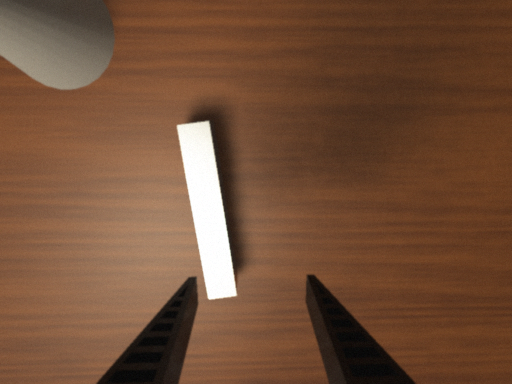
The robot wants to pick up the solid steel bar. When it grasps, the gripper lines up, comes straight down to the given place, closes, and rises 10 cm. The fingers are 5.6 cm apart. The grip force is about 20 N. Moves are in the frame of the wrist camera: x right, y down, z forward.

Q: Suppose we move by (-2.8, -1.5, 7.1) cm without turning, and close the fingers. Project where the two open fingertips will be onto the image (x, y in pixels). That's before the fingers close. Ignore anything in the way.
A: (177, 241) and (253, 239)

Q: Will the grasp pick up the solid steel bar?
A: Yes.
